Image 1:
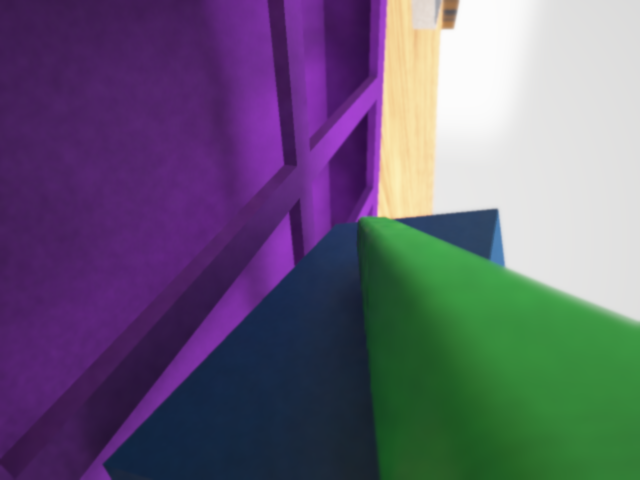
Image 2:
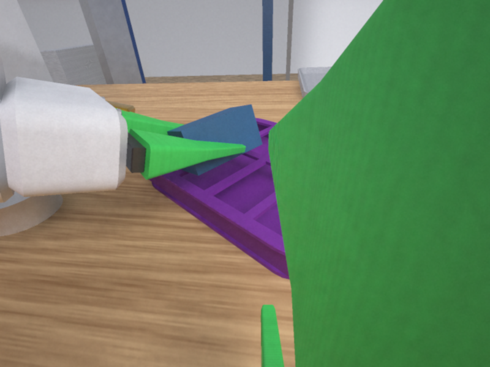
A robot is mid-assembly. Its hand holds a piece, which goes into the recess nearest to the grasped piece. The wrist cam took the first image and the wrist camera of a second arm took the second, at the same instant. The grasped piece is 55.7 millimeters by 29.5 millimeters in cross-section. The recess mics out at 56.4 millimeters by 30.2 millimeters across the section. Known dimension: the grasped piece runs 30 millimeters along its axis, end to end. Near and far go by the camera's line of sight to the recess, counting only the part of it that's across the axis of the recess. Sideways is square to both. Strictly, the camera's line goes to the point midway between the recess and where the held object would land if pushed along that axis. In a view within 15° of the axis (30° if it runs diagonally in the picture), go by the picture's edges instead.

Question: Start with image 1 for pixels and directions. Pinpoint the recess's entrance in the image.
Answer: [239, 366]
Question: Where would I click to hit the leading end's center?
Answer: [290, 379]
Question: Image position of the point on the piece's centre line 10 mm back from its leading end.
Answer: [348, 385]
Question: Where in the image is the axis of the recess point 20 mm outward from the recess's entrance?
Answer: [362, 402]
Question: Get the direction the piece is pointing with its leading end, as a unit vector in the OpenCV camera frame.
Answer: [-0.87, 0.07, 0.48]
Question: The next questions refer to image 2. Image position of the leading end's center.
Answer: [222, 157]
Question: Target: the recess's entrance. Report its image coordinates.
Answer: [220, 166]
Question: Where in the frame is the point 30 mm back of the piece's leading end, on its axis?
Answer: [209, 118]
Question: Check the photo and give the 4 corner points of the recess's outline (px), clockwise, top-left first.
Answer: [178, 175], [233, 148], [259, 158], [204, 190]
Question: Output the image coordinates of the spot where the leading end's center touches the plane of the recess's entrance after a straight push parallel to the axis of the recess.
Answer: [223, 166]
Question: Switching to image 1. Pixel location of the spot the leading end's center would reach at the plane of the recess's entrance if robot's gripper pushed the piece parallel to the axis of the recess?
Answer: [245, 366]
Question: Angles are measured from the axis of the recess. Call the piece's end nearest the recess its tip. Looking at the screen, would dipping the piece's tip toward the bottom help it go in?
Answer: No
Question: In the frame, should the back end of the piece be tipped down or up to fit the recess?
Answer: down
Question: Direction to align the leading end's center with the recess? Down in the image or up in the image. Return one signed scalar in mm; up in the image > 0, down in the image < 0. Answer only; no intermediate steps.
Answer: -0.3
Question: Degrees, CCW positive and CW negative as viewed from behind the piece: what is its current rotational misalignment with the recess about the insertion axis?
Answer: -9°
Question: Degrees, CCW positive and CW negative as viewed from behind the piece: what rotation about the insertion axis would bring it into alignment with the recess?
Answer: 9°
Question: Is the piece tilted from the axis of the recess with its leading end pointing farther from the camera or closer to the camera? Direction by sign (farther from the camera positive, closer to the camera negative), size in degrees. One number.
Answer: 16
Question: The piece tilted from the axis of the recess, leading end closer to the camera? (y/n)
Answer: no
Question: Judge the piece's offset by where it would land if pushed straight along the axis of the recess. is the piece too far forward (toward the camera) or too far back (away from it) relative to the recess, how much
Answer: too far back, 2.3 mm
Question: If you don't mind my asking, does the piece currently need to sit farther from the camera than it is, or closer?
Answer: closer
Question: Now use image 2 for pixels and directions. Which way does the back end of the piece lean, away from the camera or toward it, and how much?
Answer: Away from the camera, 12 degrees.
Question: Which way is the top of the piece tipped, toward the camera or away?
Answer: away
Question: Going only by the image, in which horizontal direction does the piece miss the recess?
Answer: Rightward
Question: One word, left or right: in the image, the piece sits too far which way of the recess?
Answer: right
